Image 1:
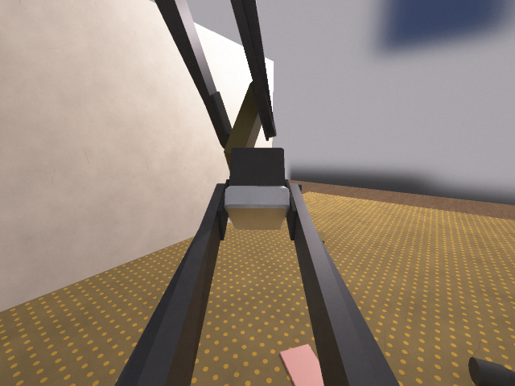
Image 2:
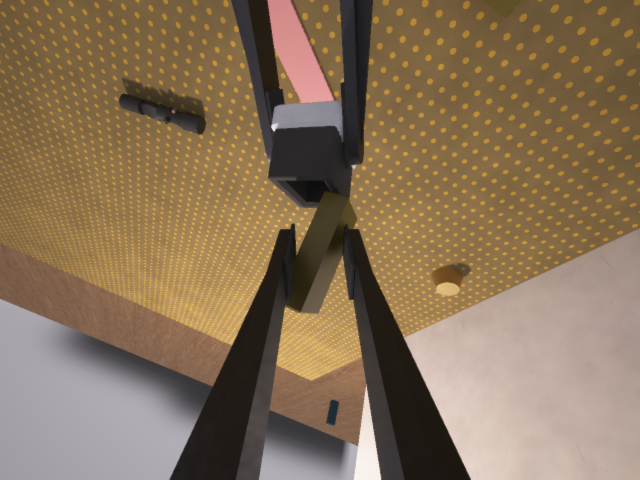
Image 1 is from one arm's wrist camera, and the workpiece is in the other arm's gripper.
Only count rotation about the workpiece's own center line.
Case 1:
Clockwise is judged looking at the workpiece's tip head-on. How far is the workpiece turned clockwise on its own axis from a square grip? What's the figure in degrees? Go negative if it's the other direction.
16

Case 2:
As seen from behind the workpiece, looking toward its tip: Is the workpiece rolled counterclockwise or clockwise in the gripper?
counterclockwise

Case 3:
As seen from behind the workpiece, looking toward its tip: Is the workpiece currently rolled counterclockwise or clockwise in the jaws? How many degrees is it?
counterclockwise, 16°

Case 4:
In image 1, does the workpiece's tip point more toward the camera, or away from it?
toward

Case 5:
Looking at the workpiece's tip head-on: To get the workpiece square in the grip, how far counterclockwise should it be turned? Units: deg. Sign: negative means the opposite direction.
16
